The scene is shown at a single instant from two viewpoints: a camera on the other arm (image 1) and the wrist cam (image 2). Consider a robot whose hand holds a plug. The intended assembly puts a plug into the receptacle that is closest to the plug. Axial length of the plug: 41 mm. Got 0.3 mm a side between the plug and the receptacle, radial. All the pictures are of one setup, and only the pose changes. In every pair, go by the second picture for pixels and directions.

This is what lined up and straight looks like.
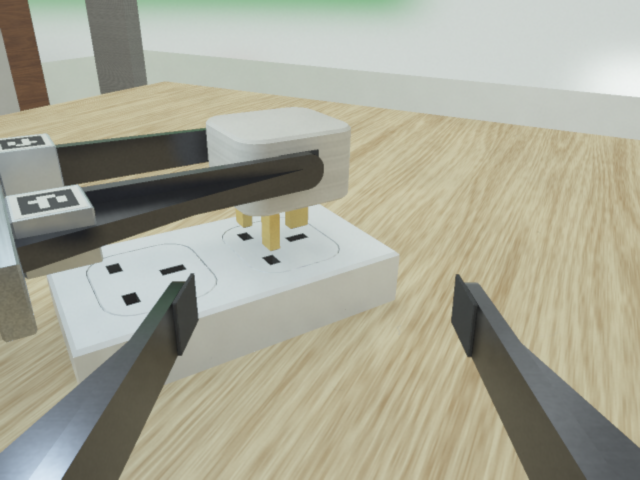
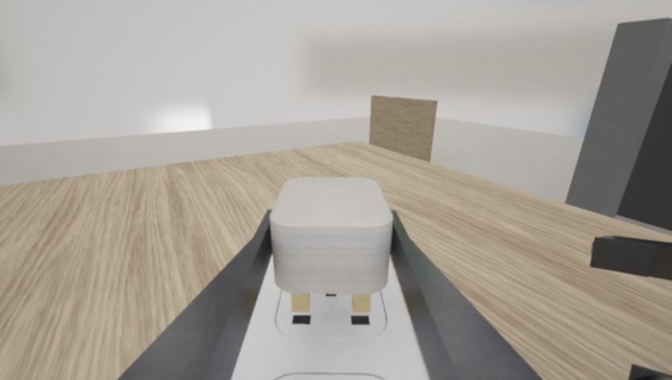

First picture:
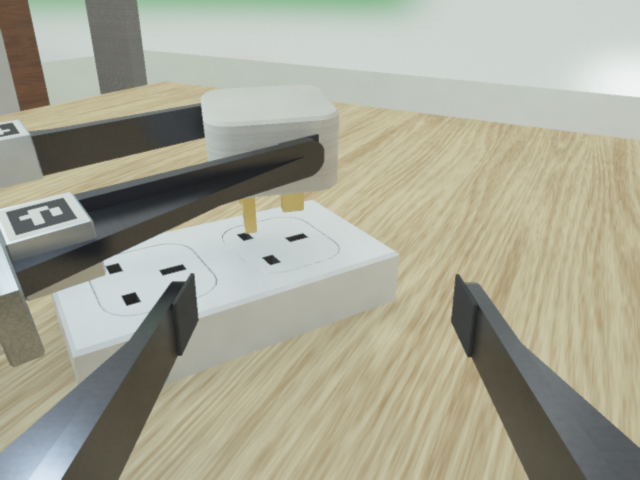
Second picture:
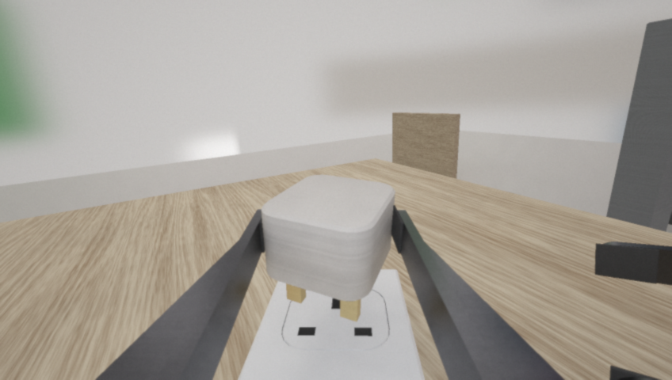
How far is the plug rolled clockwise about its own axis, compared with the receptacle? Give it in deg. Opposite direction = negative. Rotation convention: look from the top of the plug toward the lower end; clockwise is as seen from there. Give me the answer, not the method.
20
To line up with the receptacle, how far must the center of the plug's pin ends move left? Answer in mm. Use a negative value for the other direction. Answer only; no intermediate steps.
-0.8
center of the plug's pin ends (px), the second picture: [332, 291]

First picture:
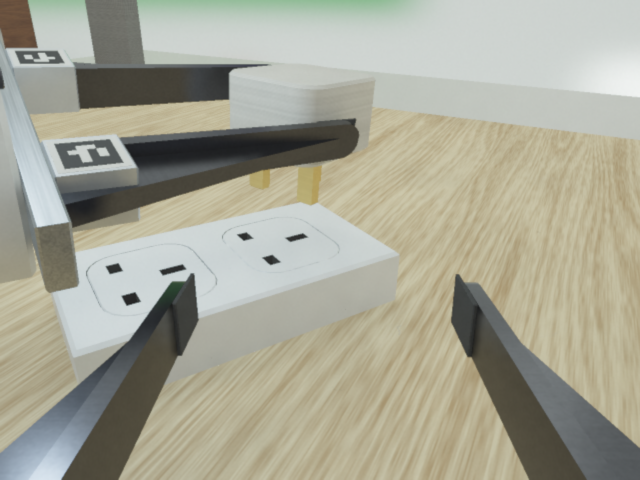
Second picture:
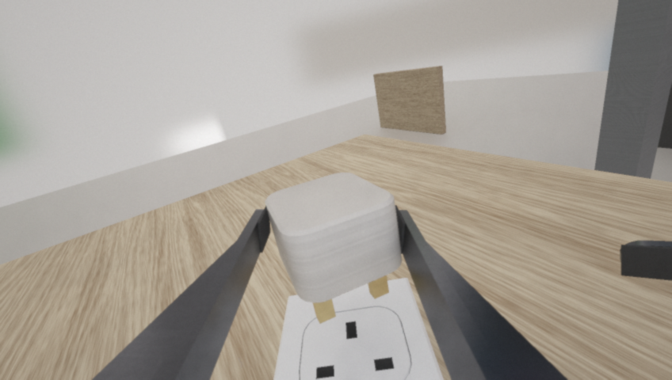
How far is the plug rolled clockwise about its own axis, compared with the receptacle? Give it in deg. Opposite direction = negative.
-22
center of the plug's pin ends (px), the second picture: [343, 290]

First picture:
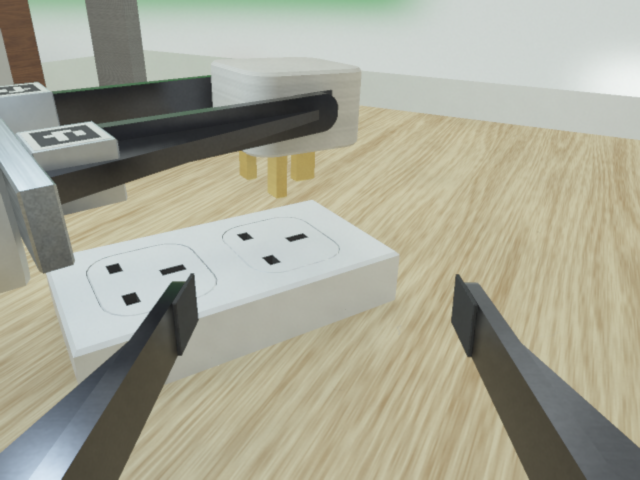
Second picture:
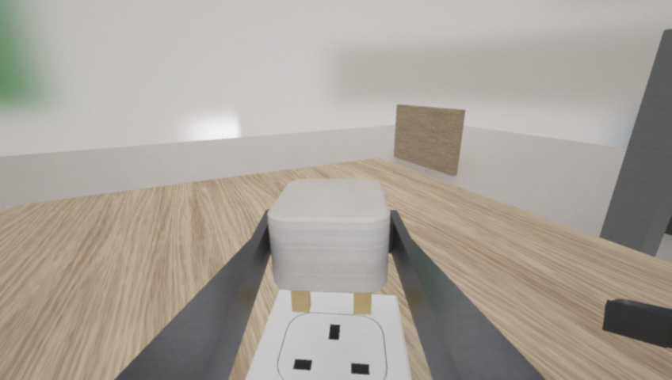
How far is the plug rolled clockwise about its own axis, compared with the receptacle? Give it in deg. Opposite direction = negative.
-1
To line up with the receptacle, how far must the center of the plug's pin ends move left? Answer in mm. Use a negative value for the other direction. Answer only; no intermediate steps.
0.2
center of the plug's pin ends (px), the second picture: [333, 293]
